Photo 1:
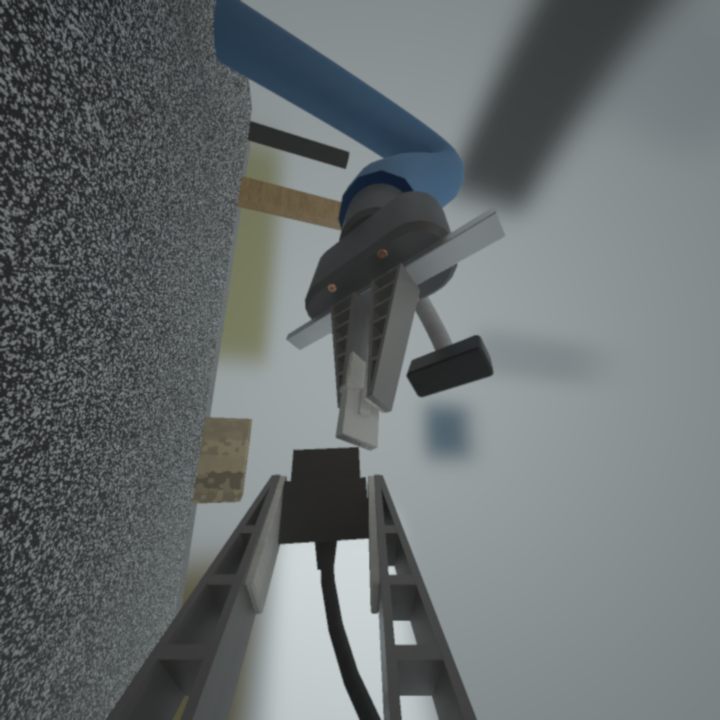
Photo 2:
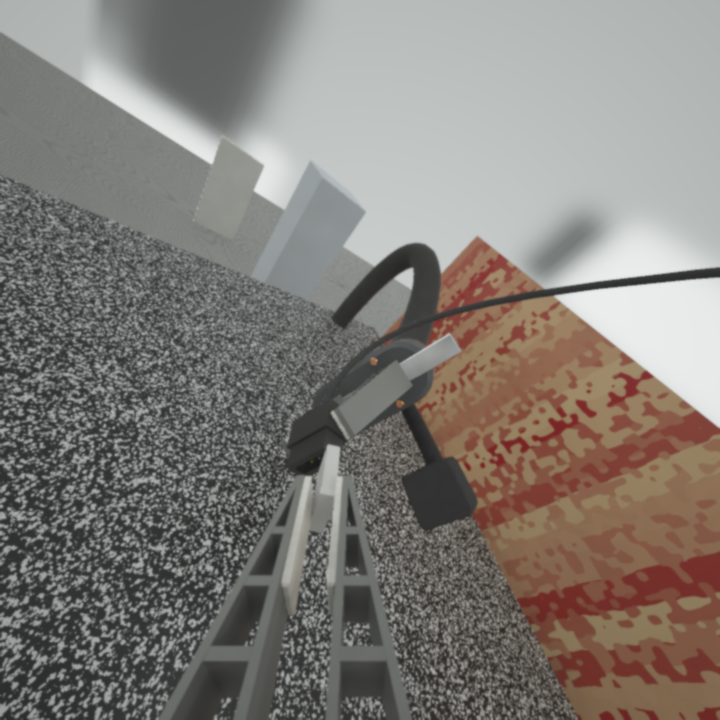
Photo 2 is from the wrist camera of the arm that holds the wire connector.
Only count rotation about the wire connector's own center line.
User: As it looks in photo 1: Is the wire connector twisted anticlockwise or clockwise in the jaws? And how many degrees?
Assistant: 17° anticlockwise
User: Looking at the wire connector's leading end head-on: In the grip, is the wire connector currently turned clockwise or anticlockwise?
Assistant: Anticlockwise
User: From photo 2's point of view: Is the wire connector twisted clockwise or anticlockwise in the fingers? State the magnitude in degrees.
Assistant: 17° clockwise
